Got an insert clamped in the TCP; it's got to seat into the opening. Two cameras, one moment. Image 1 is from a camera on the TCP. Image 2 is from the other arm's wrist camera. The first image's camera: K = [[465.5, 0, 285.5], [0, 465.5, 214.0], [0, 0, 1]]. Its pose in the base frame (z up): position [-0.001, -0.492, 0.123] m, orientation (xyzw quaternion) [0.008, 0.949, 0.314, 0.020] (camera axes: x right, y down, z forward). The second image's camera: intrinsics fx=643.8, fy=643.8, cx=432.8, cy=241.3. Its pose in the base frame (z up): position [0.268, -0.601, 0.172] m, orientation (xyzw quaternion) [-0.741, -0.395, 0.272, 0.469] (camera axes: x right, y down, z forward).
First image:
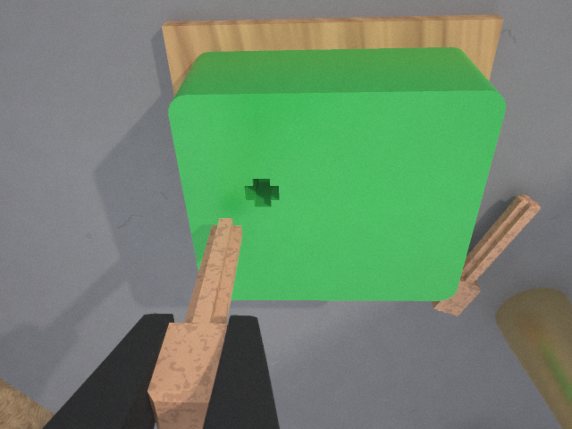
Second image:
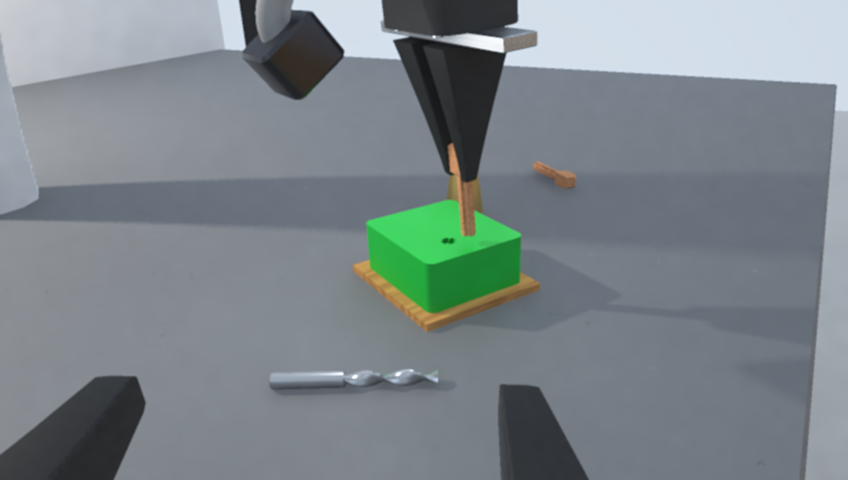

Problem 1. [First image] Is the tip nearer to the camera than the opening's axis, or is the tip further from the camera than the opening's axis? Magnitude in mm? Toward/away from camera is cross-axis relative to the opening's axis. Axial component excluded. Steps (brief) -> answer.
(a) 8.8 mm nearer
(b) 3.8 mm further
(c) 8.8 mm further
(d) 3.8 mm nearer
The first image: tip at (227, 229), opening at (262, 193)
The second image: tip at (468, 234), opening at (448, 240)
Let g be the gap along the axis, d the offset away from the first image's camera, and s the offset to the right in the first image
s ≈ -6.5 mm
In the first image it looks 9.6 mm out along the axis: 0.56 g + 0.82 d + 0.04 s = 9.6
In the second image it looks 3.1 mm out along the axis: 0.91 g + 0.15 d + 0.38 s = 3.1
Solving: g = 4.7 mm, d = 8.8 mm
Answer: c
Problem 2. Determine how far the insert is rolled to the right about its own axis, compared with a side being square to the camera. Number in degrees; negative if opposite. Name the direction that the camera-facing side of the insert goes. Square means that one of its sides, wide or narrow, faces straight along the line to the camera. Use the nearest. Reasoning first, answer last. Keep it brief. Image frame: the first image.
Across its tip, its midline runs from (214, 229) to (240, 229)
Square to the camera, that would run from (214, 226) to (240, 232)
So it's rolled about 15° to the left
Answer: -15
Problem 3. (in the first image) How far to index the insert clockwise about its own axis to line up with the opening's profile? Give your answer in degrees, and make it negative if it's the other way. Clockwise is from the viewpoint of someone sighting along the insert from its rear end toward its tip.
-1
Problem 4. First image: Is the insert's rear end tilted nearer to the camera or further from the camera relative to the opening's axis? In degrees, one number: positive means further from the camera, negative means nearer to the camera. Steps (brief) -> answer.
Tip at (227, 229)
30 mm back along its center line: (205, 323)
If it were straight, that would be at (205, 330)
The difference has a component of 6.9 px nearer to the camera
At about 3.53 px/mm, that's 6.9 / 3.53 = 2.0 mm
Its rear end leans asin(2.0 / 30) = 4° that way, so its tip points further from the camera
Answer: -4
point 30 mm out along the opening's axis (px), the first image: (249, 285)
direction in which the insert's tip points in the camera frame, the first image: [0.03, -0.54, 0.84]
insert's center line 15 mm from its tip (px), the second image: (466, 207)
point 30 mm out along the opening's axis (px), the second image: (447, 187)
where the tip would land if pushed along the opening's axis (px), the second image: (468, 242)
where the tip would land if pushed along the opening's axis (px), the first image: (230, 217)
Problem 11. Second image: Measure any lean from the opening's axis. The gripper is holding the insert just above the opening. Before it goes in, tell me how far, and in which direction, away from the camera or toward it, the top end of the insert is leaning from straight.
2 degrees, toward the camera
